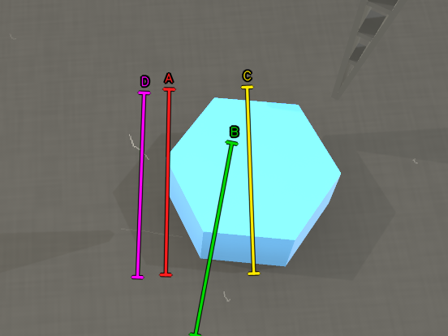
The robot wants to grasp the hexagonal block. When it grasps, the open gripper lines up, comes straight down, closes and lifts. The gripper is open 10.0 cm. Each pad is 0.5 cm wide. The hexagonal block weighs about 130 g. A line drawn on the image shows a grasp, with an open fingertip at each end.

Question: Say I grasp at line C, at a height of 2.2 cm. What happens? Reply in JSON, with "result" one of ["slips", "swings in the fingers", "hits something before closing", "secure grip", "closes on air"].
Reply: {"result": "secure grip"}
